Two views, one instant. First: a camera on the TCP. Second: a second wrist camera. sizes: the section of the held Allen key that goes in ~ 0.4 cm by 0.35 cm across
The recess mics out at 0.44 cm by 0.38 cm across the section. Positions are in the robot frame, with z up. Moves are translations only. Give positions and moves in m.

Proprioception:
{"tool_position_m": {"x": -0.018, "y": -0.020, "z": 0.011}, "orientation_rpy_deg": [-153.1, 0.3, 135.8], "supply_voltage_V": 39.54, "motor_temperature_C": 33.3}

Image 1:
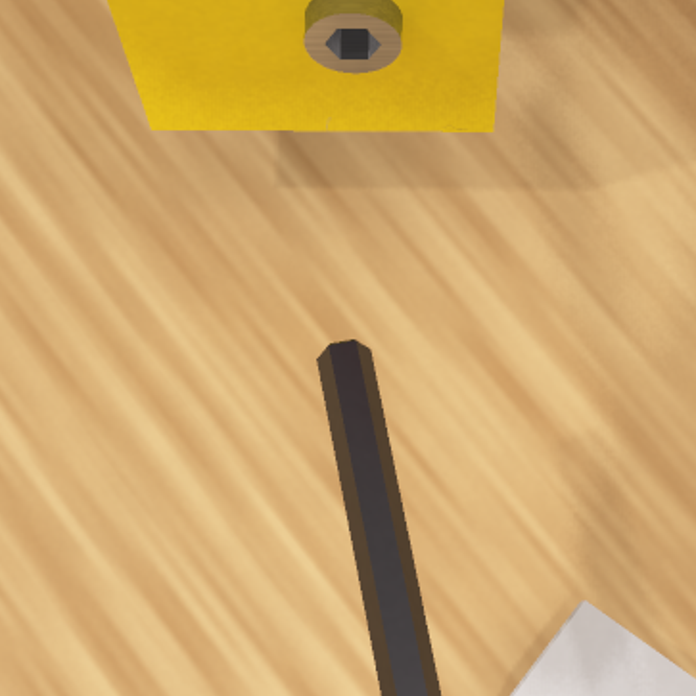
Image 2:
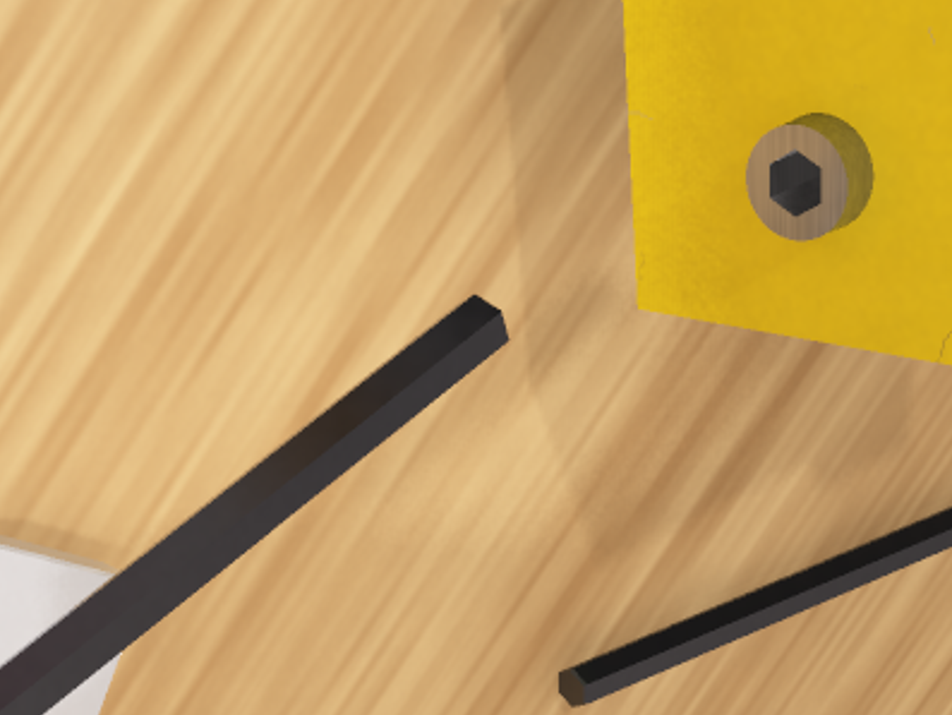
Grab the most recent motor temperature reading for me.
33.3 C
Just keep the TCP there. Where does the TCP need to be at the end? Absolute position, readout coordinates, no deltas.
{"x": -0.018, "y": -0.020, "z": 0.011}
